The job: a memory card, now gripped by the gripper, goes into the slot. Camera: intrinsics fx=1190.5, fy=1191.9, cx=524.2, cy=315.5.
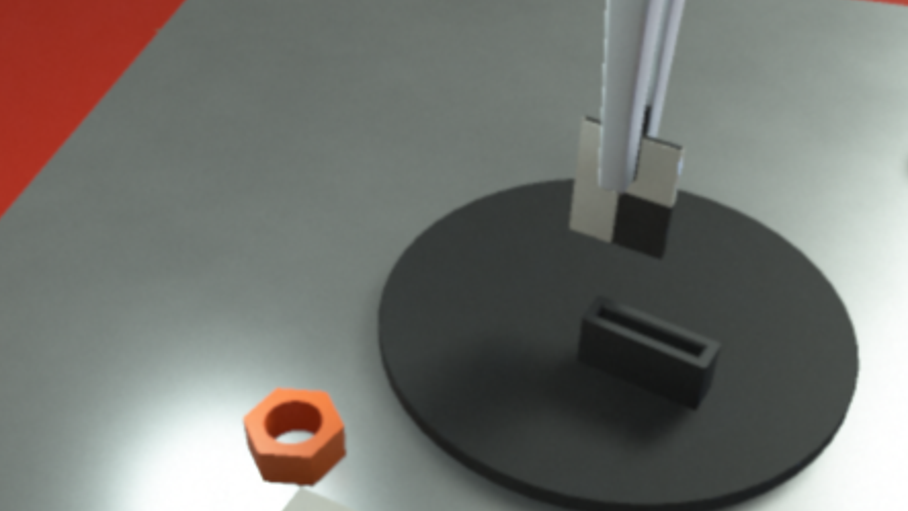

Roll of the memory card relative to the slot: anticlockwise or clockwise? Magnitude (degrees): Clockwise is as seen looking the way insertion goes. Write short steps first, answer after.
Across its leading end, its midline runs from [571, 226] to [662, 258]
Matched to the slot, that would run from [572, 224] to [661, 260]
So it's rolled about 4° anticlockwise
Answer: 4° anticlockwise

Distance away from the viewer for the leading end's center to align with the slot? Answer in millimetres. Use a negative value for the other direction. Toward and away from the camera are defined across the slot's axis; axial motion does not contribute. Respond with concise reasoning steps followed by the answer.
Leading end at [616, 242], slot at [650, 330]
Gap along the axis ≈ 6.5 mm
Pushed straight in, it lands at [613, 262]
Its miss has a component of 61.1 px away from the viewer
Scale that way ≈ 2.72 px/mm
Offset = 61.1 / 2.72 = 22.5 mm
Answer: -22.5

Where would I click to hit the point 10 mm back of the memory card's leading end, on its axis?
[621, 210]

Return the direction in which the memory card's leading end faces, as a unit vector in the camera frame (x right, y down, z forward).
[-0.06, 0.72, 0.69]
